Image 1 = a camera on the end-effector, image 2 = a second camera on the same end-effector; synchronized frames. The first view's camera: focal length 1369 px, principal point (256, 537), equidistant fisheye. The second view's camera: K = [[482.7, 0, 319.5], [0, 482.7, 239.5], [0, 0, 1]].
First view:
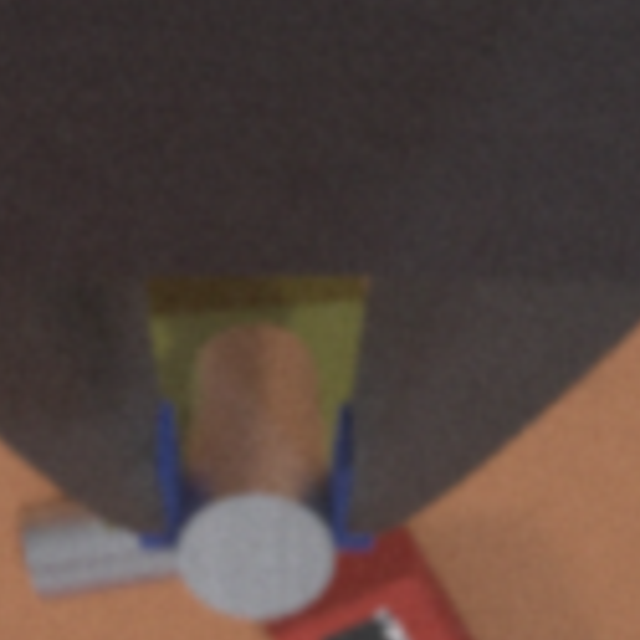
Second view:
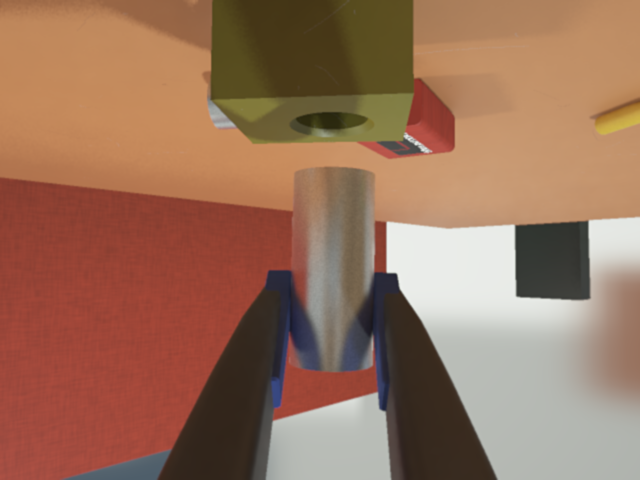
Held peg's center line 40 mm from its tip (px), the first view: (256, 536)
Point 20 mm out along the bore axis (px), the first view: (251, 499)
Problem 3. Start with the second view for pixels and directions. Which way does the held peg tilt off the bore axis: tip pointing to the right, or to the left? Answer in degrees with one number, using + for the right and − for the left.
1
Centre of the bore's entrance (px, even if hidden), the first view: (249, 433)
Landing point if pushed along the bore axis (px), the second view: (334, 99)
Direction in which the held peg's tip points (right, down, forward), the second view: [0.02, -1.00, 0.06]
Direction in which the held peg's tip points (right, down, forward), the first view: [0.00, -0.60, 0.80]
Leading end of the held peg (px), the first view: (256, 380)
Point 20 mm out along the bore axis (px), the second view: (331, 194)
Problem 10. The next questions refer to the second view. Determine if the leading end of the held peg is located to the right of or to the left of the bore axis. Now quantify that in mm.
Right, 0.8 mm
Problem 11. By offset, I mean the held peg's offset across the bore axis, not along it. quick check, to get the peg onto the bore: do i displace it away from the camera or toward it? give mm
away from the camera, 21.1 mm
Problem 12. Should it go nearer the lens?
No
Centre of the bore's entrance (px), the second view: (331, 125)
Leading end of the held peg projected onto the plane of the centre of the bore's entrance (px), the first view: (254, 325)
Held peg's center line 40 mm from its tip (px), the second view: (331, 342)
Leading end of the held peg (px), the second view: (334, 175)
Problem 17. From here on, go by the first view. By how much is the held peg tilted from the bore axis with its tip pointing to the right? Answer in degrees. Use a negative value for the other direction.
1
